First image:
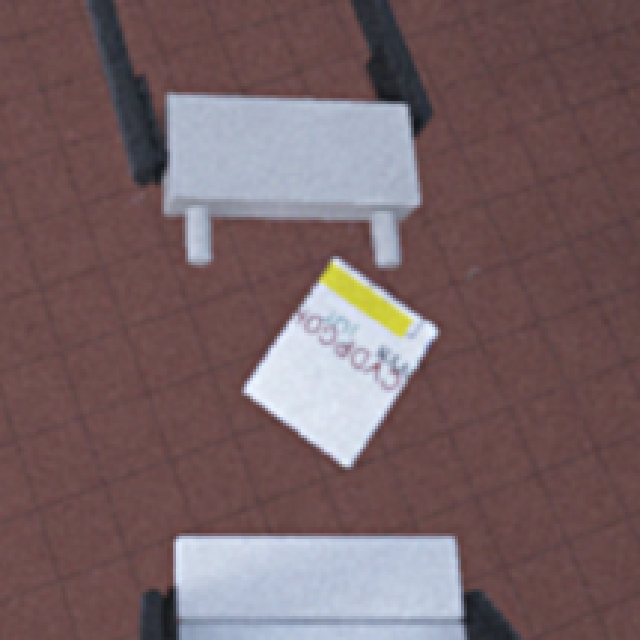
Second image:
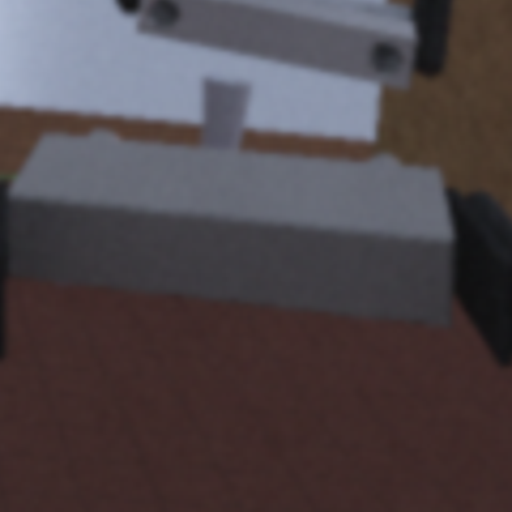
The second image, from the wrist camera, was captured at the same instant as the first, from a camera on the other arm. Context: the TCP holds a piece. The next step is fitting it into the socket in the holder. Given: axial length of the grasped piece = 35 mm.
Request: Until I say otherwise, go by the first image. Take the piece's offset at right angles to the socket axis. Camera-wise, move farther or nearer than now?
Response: Nearer
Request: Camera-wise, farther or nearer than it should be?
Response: Farther
